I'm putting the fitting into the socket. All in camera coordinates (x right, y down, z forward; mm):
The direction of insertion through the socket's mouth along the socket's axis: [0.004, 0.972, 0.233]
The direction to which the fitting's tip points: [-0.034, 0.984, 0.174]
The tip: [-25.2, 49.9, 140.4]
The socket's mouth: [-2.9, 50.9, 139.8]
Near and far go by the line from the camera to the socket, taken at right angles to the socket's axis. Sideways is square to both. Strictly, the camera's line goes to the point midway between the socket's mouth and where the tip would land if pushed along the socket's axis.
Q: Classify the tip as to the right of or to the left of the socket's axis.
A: Left

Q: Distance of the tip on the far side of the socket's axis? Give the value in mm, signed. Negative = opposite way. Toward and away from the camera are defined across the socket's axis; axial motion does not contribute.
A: 3.3

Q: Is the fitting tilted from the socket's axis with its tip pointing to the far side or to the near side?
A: Near side

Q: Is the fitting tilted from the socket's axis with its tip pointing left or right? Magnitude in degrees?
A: 3° left
